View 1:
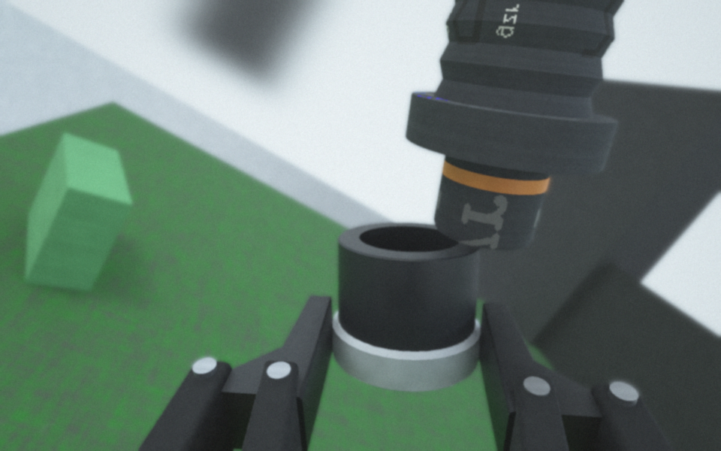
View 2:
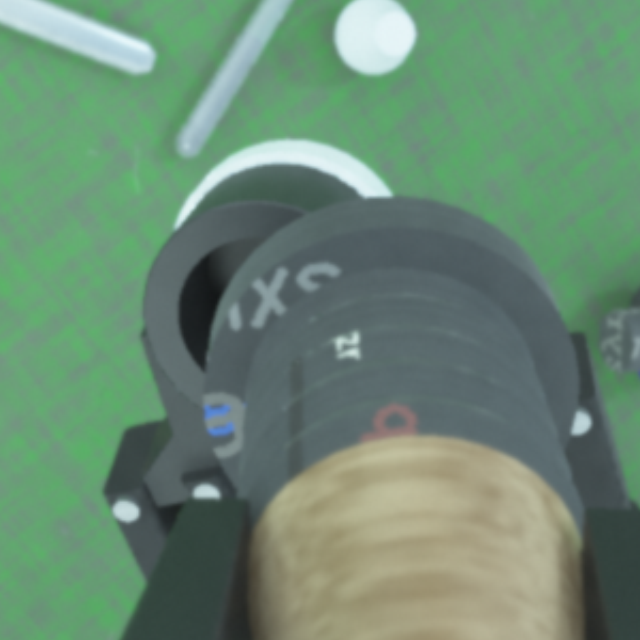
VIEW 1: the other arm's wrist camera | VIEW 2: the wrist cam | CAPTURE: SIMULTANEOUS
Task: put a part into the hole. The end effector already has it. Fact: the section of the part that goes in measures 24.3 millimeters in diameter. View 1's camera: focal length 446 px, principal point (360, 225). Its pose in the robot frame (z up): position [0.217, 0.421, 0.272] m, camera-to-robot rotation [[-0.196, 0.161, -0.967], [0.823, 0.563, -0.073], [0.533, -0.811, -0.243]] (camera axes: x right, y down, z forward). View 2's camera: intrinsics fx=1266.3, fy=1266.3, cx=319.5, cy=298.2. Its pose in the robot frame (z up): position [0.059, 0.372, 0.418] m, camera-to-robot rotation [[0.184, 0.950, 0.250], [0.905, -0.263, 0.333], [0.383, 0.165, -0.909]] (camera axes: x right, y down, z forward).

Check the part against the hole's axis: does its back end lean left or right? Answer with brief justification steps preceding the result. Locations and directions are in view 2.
Tip at (378, 293)
50 mm back along its center line: (402, 493)
If it were straight, that would be at (333, 458)
The difference has a component of 78.1 px right
At about 9.68 px/mm, that's 78.1 / 9.68 = 8.1 mm
Its back end leans asin(8.1 / 50) = 9° that way, so its tip points left
=> Right

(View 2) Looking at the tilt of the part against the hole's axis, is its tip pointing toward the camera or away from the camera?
Toward

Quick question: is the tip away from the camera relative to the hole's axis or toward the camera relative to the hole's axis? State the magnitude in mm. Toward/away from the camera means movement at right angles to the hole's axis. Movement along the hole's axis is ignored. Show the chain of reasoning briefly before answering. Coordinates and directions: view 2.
View 2: tip at (378, 293), hole at (262, 320)
View 1: tip at (481, 231), hole at (408, 237)
Let g be the gap along the axis, d the offset away from view 2's camera, and s the offset to the right in view 2
s ≈ 14.0 mm
In view 2 it looks -10.5 mm out along the axis: 0.4 g + 0.91 d - 0.09 s = -10.5
In view 1 it looks 2.4 mm out along the axis: 0.97 g - 0.21 d - 0.15 s = 2.4
Solving: g = 2.2 mm, d = -11.1 mm
=> Toward, 11.1 mm

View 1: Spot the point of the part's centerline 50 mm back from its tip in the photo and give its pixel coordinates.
(530, 9)

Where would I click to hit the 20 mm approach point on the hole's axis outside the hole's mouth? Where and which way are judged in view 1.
(411, 157)

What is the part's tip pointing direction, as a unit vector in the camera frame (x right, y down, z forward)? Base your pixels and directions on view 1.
[-0.11, 0.93, 0.36]

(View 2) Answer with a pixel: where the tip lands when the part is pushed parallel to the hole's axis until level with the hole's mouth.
(379, 287)

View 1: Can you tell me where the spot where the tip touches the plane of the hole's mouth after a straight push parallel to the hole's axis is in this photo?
(480, 239)

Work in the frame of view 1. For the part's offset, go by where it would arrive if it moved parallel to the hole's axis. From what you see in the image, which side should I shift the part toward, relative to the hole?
The left

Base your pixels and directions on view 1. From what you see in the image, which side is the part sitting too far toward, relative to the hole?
The right
